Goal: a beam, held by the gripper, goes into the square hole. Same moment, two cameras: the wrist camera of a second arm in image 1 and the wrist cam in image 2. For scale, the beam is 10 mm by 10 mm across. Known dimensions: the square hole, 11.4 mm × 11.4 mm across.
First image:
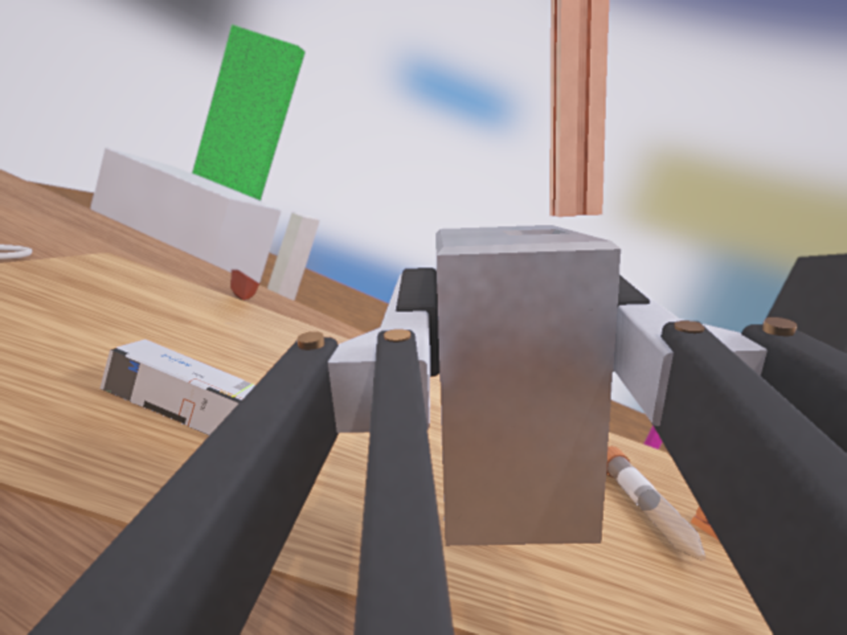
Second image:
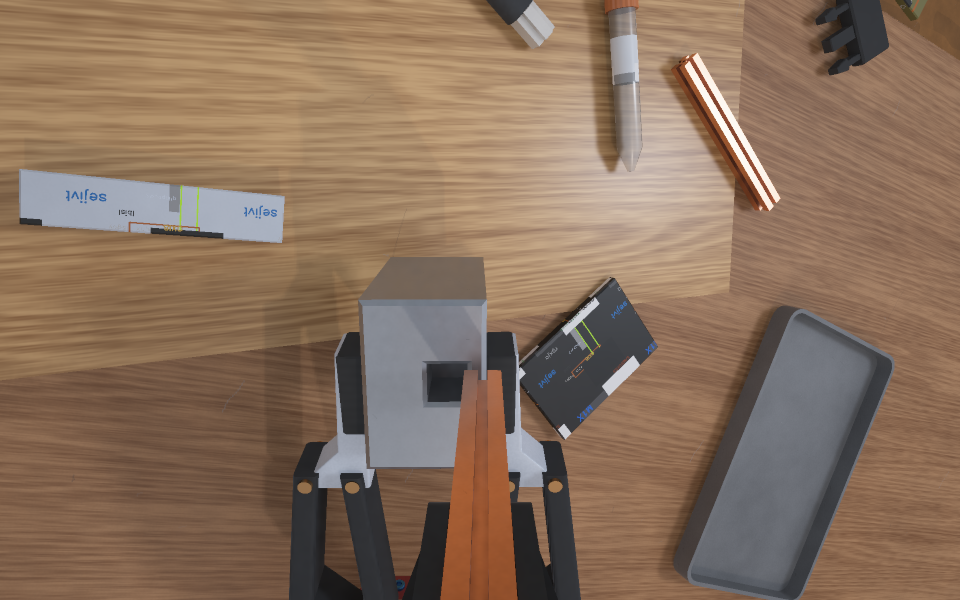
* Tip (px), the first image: [574, 215]
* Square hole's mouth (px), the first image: [533, 232]
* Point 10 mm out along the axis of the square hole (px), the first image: [534, 189]
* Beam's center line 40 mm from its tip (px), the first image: [578, 32]
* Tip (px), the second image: [482, 387]
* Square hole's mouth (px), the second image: [447, 384]
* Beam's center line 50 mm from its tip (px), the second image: [481, 483]
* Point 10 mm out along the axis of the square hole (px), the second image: [445, 398]
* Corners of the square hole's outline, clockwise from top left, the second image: [426, 365], [467, 365], [467, 403], [427, 403]
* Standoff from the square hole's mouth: 3.5 mm
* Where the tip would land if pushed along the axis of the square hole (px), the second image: [482, 382]
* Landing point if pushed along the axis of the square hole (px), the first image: [574, 230]

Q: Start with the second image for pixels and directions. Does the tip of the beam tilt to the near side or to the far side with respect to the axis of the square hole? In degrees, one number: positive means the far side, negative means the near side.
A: 1

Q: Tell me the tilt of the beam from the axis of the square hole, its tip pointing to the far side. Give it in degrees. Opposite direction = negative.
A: 1

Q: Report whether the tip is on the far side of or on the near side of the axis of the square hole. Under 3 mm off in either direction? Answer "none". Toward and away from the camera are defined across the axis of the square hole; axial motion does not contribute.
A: none

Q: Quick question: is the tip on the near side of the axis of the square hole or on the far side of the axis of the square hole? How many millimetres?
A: Near side, 1.0 mm

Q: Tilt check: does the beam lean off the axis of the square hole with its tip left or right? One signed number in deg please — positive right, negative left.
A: 1
